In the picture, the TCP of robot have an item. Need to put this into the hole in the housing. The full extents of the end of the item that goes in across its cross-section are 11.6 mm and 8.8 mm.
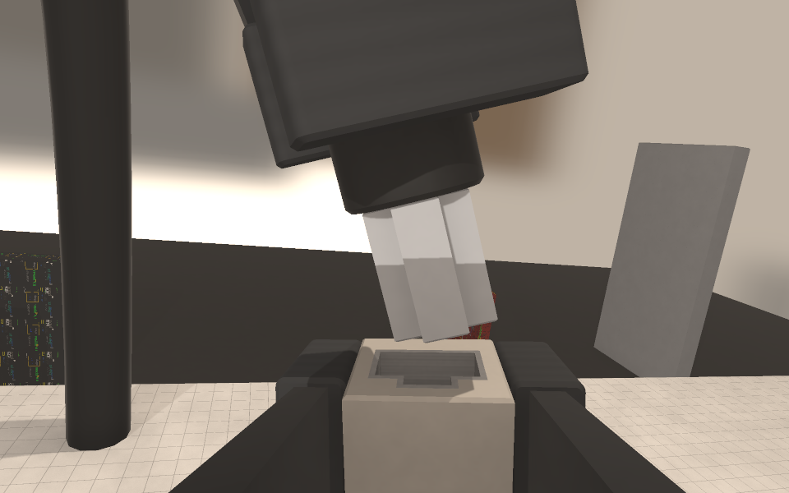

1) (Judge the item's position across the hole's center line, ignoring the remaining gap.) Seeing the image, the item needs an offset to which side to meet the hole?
The left
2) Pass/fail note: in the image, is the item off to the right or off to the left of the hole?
Off to the right
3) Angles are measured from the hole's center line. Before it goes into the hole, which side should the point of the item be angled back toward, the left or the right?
It should be angled back toward the left.
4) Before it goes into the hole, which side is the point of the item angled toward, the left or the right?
It's angled toward the right.
